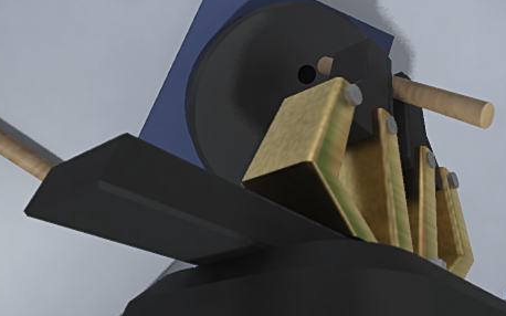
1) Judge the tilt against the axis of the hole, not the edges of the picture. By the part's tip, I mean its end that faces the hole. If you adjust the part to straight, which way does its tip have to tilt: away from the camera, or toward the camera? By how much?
Away from the camera, 14 degrees
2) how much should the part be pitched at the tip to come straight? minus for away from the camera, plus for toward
-14°
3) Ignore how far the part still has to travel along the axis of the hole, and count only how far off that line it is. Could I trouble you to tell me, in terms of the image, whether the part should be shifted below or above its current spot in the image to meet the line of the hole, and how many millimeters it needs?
Below, 4 mm
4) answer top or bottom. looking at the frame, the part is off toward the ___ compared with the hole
top
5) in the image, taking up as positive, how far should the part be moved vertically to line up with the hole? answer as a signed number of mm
-4 mm
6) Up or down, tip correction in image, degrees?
Down 7°
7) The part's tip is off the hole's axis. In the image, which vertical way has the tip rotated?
Up
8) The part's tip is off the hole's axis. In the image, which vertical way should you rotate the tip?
Down
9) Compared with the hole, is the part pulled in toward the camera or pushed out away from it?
Pulled in
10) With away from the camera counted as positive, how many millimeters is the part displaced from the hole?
-5 mm
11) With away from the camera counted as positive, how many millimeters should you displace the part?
5 mm
